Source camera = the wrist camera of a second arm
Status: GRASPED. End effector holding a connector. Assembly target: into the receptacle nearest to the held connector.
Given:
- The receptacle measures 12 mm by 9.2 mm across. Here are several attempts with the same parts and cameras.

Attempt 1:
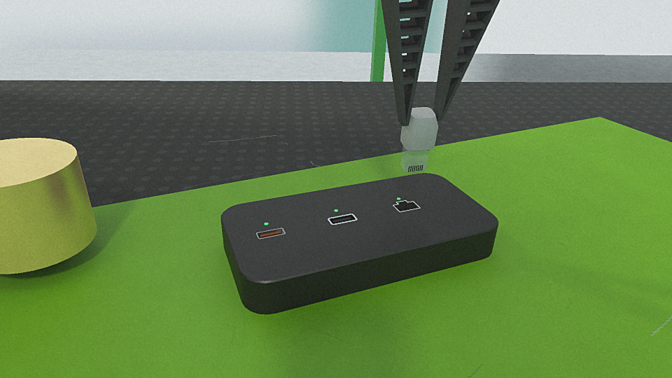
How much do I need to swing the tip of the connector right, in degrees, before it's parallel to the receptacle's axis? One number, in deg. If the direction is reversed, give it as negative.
2
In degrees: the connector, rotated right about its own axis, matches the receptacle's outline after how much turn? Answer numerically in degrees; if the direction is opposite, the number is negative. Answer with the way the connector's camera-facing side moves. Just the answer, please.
12
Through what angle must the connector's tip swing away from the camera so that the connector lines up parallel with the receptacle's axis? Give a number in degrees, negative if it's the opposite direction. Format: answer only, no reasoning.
-11
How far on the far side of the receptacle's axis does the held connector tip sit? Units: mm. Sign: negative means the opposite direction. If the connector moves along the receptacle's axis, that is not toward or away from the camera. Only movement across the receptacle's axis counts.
1.9
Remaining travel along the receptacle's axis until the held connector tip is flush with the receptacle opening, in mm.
22.0 mm

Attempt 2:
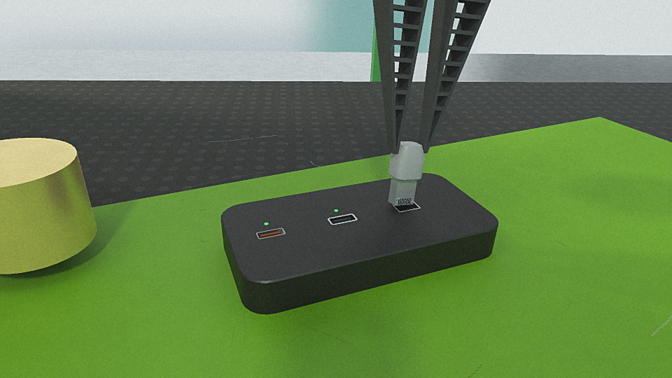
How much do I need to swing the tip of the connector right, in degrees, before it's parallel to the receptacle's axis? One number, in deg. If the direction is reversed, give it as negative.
2
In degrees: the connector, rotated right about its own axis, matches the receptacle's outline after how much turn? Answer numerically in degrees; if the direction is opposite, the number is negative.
0
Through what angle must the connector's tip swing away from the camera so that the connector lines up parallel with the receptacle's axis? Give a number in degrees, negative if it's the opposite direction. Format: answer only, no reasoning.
9
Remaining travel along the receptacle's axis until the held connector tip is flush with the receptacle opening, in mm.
1.9 mm

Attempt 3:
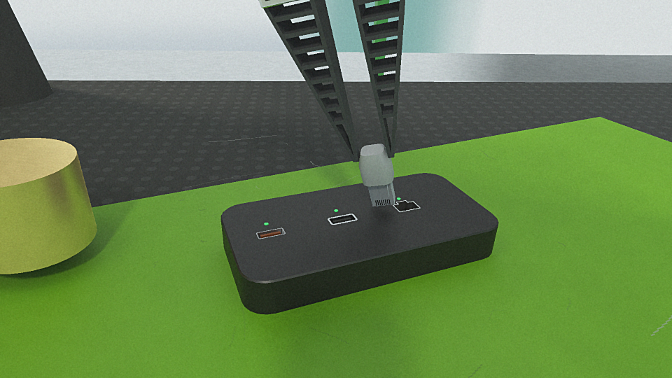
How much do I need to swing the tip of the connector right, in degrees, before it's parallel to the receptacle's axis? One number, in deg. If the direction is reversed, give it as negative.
-14
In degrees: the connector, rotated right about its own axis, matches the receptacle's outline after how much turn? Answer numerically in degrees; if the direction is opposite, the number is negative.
33
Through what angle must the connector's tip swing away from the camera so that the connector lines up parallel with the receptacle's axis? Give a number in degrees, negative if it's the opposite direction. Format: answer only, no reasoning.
-9
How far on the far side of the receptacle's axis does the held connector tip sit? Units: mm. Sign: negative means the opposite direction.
-3.9
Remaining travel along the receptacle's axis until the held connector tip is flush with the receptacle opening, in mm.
3.7 mm

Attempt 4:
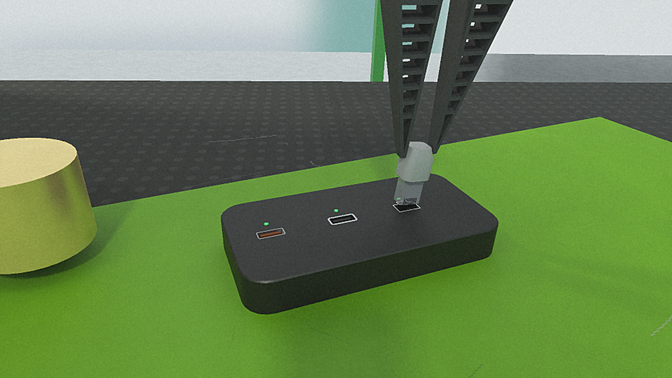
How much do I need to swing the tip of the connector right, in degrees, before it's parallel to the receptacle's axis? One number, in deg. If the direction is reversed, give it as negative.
6
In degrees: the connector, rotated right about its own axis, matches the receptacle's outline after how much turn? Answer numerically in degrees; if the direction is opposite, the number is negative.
2
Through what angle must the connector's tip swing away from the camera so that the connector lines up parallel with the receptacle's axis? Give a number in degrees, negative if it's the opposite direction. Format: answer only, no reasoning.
2
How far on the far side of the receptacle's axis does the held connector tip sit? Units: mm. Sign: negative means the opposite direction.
1.5
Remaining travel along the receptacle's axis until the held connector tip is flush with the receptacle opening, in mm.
2.2 mm

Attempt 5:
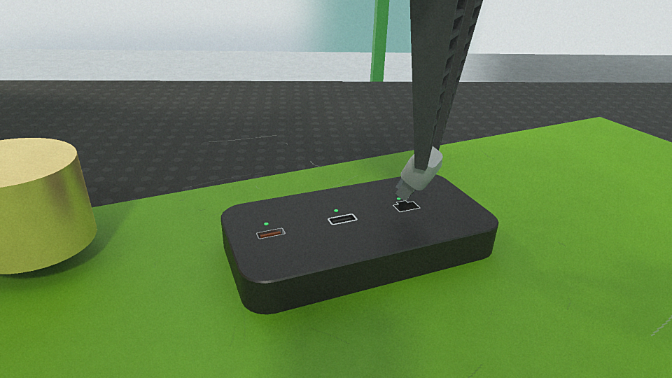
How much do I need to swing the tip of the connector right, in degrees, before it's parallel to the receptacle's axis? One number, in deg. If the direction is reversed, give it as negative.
16
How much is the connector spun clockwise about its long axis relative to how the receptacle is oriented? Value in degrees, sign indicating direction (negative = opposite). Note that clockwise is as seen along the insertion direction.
-33
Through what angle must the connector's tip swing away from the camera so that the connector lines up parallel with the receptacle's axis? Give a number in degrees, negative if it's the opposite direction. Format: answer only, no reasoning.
-29
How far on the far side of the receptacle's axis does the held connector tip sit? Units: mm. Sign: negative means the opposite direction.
-2.9
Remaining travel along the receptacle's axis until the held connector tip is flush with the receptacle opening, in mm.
10.9 mm

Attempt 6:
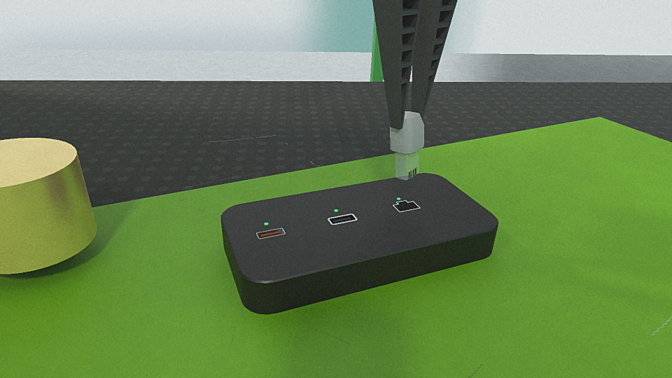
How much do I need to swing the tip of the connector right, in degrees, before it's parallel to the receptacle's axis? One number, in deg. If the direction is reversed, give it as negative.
-6
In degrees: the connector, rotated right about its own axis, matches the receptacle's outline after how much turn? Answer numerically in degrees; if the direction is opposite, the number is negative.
-25
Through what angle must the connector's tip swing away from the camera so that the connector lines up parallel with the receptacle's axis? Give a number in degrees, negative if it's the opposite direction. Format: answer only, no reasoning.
1
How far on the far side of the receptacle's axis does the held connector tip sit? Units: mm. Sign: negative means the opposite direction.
2.0
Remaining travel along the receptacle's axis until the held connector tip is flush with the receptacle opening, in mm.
17.4 mm

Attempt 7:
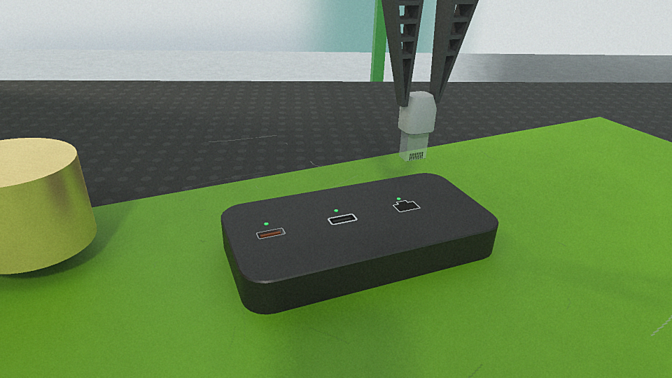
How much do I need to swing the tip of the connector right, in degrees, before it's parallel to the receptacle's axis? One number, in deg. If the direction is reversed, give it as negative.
0
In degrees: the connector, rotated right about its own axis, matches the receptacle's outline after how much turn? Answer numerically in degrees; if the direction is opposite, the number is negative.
0
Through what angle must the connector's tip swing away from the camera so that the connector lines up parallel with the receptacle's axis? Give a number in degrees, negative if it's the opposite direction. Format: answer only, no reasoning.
0
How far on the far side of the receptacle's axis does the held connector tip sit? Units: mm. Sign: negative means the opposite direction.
0.0
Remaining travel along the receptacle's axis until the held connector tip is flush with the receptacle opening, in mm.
28.6 mm
